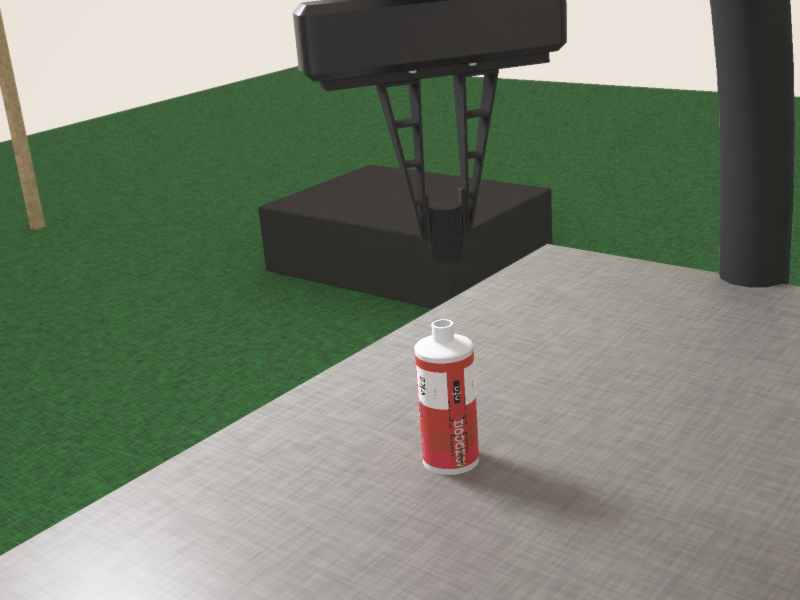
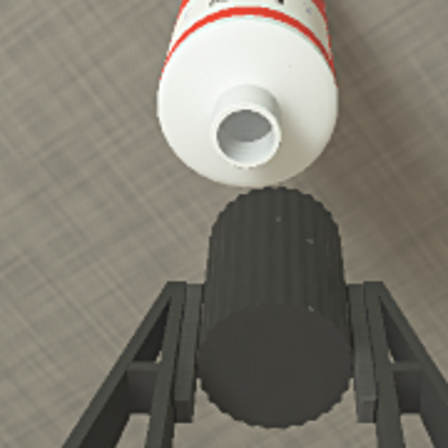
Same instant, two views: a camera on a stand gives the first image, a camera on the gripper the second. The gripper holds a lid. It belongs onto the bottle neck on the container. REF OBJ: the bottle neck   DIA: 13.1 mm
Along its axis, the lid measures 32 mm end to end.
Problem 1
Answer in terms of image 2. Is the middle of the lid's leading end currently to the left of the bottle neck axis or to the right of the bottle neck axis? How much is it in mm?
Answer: Right, 5.4 mm
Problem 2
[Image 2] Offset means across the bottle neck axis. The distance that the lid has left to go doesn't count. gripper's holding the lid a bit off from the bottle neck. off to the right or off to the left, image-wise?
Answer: to the right
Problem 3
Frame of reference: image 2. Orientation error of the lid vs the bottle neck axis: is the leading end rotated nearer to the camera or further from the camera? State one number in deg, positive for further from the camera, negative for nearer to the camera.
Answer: 0
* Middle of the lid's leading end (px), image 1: (447, 257)
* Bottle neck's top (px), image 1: (442, 323)
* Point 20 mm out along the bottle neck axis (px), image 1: (440, 292)
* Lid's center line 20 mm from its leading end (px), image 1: (445, 224)
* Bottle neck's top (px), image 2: (245, 136)
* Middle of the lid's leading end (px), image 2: (275, 244)
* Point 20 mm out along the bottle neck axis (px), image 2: (242, 184)
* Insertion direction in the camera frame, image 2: [0.00, -0.32, 0.95]
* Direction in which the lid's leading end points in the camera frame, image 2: [0.00, -0.32, 0.95]
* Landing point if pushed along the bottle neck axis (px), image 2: (275, 135)
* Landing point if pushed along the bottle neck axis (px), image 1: (450, 321)
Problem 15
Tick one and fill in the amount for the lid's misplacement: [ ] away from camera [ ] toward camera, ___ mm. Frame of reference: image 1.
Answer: Away from camera, 1.8 mm
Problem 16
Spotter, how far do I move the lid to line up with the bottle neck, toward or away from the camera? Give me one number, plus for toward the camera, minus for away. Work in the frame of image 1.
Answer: +1.8 mm
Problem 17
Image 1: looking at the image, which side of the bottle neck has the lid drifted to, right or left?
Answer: right
